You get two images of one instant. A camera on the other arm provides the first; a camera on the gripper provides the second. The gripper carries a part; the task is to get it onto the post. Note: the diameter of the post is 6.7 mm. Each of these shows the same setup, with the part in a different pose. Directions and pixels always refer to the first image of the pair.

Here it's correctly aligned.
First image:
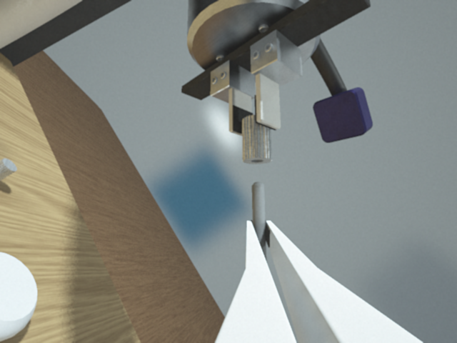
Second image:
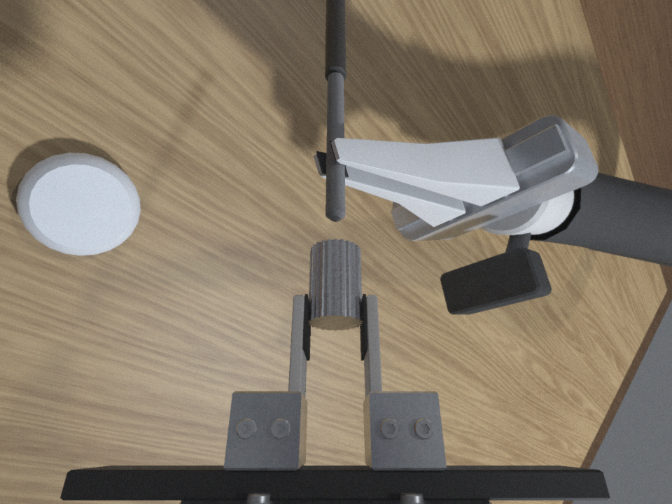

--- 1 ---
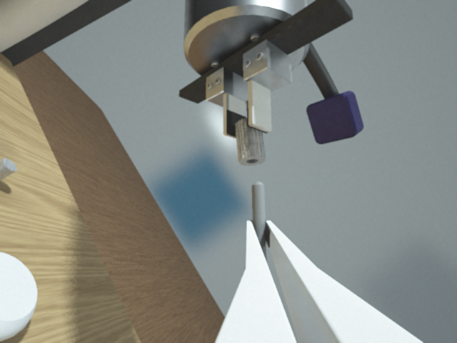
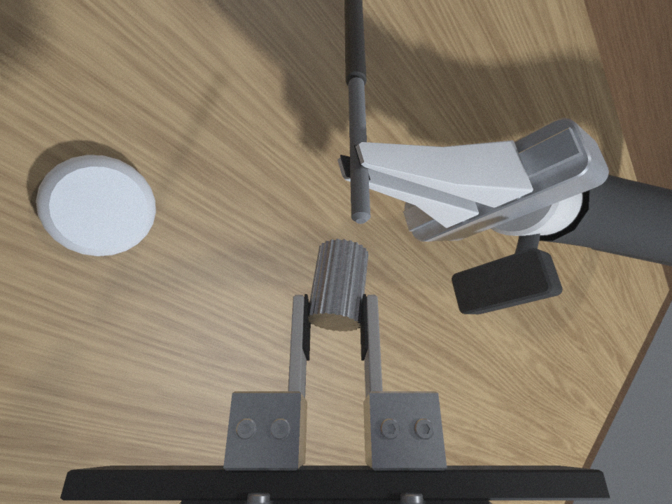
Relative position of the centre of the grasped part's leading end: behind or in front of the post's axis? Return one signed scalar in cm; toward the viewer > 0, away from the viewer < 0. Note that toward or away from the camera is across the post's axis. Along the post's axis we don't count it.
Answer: -0.63

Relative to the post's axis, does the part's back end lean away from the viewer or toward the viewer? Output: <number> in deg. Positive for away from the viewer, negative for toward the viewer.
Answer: +6

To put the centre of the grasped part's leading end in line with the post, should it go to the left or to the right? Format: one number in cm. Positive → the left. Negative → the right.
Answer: -0.28

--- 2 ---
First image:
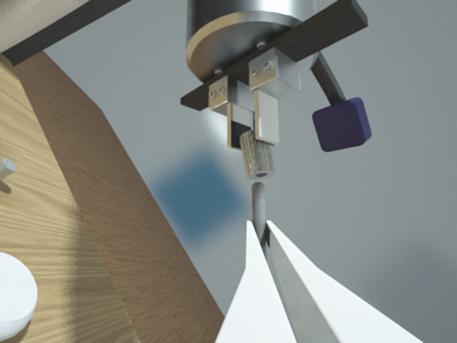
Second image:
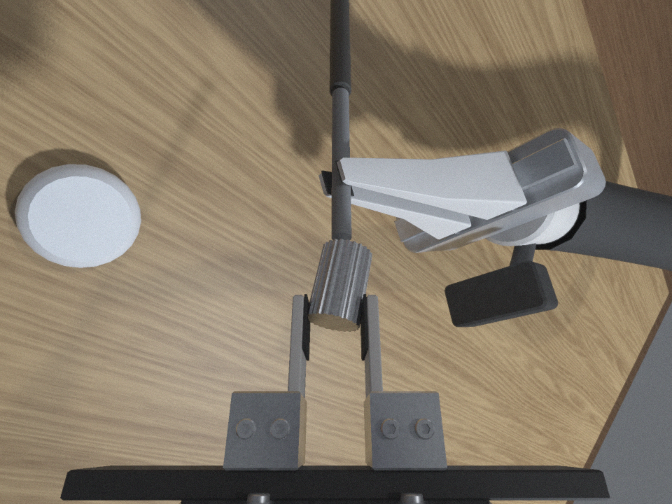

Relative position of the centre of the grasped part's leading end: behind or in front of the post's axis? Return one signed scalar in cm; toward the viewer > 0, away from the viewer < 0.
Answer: +0.08

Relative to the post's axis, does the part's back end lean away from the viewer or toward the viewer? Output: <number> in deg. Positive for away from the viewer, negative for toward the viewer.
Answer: +7

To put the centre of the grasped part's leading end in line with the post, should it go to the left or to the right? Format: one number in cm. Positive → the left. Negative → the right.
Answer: +0.18

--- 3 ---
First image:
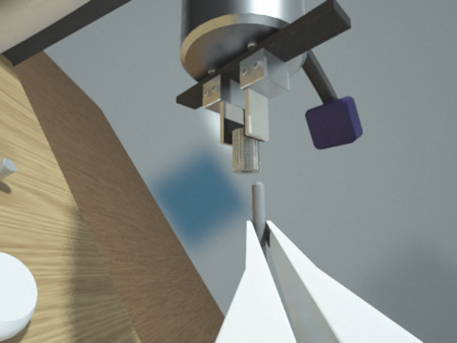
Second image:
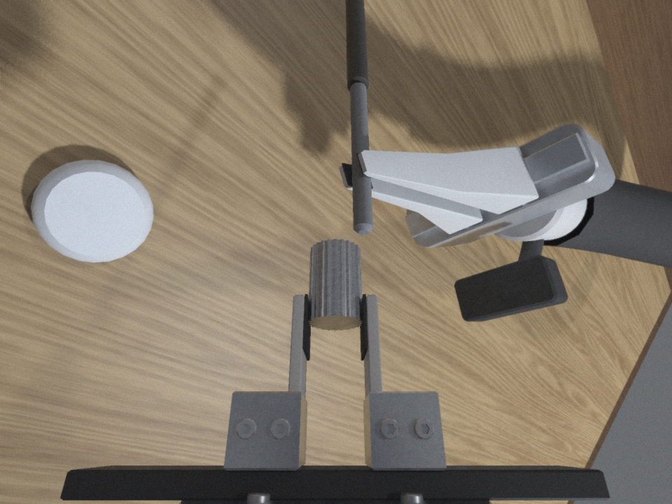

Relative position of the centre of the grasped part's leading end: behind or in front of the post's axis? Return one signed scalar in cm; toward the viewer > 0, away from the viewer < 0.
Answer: -0.72

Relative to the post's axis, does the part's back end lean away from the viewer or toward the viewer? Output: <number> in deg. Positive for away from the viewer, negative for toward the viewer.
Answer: 0

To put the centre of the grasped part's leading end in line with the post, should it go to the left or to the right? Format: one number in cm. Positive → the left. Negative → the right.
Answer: -0.61
